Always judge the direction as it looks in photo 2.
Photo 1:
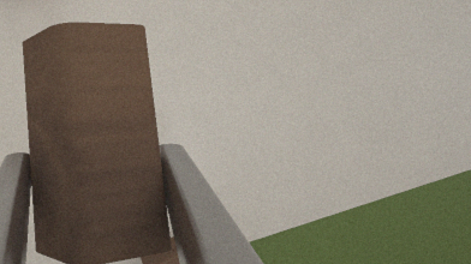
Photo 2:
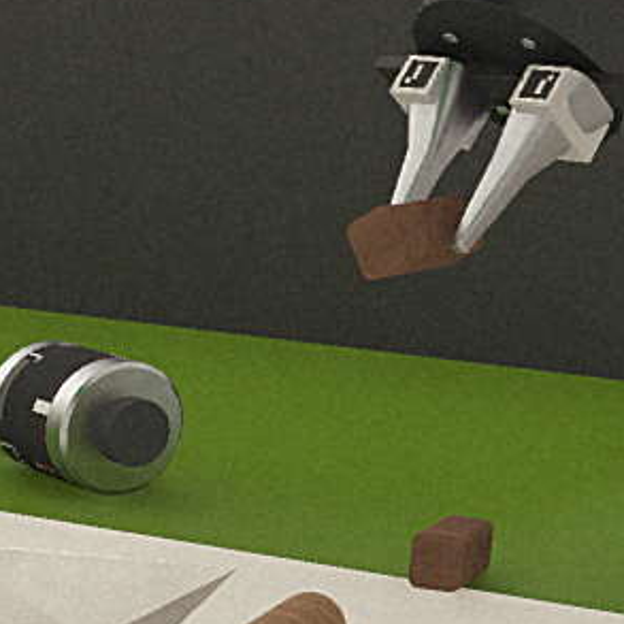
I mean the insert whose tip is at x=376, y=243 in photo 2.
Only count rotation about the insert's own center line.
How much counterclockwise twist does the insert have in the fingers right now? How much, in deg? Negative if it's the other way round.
30
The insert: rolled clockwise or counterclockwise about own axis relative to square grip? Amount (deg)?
30° counterclockwise
